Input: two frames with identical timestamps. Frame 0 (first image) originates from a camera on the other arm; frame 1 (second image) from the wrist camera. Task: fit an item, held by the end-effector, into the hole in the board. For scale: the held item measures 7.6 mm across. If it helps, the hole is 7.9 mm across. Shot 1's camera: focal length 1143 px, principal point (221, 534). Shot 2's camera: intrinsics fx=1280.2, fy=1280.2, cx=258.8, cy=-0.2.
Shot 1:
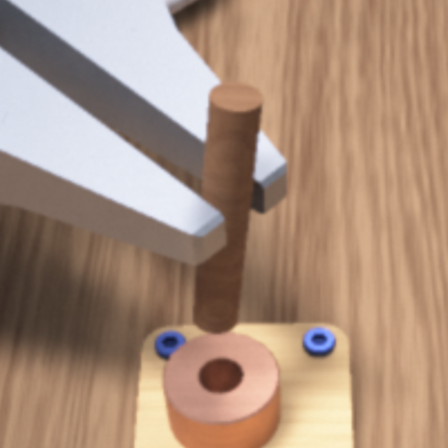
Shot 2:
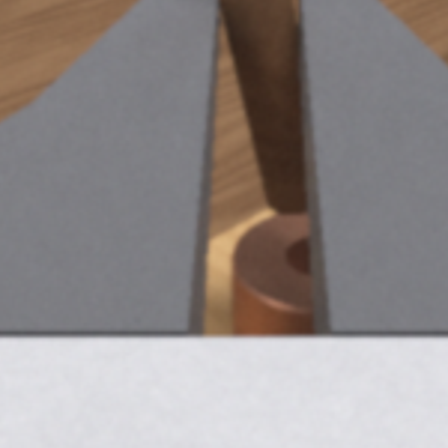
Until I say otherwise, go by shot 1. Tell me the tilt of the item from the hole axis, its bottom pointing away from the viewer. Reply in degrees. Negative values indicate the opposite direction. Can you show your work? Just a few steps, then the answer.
If it were straight, the item would be seen about 41° from end-on
It's seen about 50° from end-on
Its rear end leans 50 - 41 = 9° away from the viewer, so its bottom points toward the viewer
Answer: -9

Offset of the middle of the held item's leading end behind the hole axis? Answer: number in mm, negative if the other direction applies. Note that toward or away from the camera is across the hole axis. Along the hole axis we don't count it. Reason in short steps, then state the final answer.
Shot 1: bottom at (215, 318), hole at (220, 375)
Shot 2: bottom at (299, 195), hole at (318, 255)
Let g be the gap along the axis, d the offset away from shot 1's camera, and s the offset to the right in shot 1
s ≈ 0.0 mm
In shot 1 it looks 9.4 mm out along the axis: 0.62 g + 0.78 d = 9.4
In shot 2 it looks 6.5 mm out along the axis: 0.81 g - 0.47 d + 0.36 s = 6.5
Solving: g = 10.3 mm, d = 3.9 mm
Answer: 3.9

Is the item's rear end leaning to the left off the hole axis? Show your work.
Bottom at (215, 318)
30 mm back along its center line: (230, 159)
If it were straight, that would be at (201, 178)
The difference has a component of 30.6 px to the right
At about 6.95 px/mm, that's 30.6 / 6.95 = 4.4 mm
Its rear end leans asin(4.4 / 30) = 8° that way, so its bottom points to the left
Answer: no
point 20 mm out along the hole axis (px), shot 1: (213, 295)
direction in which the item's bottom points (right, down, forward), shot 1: [-0.08, 0.63, 0.78]
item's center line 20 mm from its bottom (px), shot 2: (264, 38)
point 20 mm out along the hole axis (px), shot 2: (322, 106)
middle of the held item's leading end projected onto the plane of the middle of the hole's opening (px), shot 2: (298, 271)
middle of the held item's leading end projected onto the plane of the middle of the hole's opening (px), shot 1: (219, 358)
